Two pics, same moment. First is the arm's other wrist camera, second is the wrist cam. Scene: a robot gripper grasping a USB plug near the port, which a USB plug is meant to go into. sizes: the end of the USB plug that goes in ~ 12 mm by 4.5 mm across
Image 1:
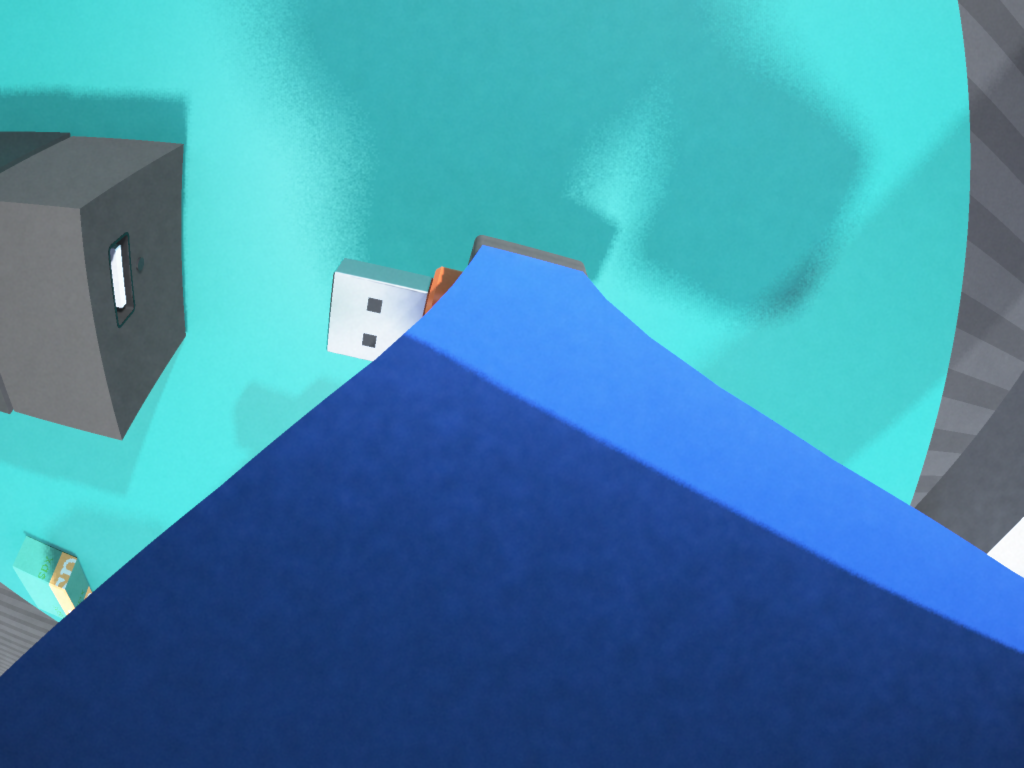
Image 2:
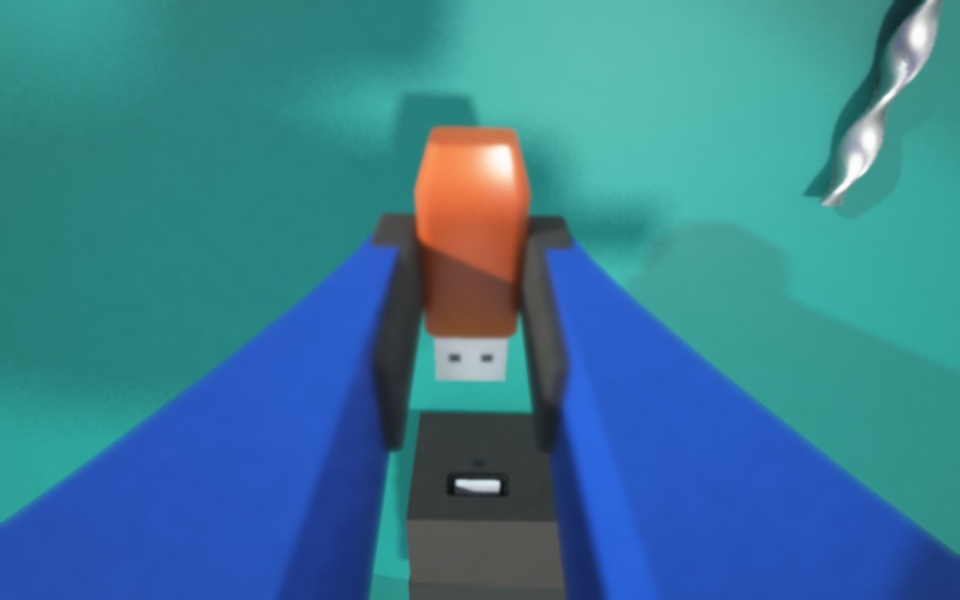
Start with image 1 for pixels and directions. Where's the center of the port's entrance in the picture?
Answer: (122, 280)
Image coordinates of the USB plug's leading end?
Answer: (333, 305)
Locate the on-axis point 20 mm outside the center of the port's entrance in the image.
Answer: (245, 301)
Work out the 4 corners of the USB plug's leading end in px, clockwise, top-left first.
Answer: (343, 256), (334, 333), (325, 352), (333, 271)
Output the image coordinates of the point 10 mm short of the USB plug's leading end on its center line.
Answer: (407, 321)
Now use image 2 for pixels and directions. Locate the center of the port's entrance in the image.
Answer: (477, 484)
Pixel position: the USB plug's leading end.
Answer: (470, 372)
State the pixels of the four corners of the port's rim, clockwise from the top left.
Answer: (449, 474), (505, 475), (506, 495), (448, 494)
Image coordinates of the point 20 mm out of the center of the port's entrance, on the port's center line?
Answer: (481, 418)
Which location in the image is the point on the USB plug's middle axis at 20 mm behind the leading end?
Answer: (471, 279)
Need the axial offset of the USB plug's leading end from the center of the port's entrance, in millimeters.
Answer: 32
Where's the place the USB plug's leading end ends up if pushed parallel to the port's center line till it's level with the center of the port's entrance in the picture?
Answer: (466, 487)
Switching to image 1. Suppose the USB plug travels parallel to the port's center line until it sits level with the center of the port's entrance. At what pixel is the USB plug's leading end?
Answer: (117, 268)
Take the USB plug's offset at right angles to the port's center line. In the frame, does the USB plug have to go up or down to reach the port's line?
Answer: It has to go down in the frame.
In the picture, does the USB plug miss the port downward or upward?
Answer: It misses upward in the picture.
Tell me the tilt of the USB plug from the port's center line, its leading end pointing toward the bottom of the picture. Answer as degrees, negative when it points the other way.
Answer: -2
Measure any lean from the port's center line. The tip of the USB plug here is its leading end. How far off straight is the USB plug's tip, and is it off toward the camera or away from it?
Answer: 5°, away from the camera
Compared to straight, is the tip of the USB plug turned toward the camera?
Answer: No
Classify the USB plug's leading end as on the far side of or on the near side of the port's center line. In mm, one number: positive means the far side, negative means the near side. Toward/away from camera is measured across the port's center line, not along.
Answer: -2
